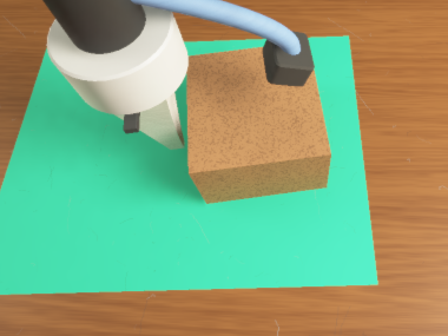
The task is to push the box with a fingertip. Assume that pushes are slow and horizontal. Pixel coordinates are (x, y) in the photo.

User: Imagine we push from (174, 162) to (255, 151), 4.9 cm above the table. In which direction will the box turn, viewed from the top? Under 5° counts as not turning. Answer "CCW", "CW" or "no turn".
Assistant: CCW
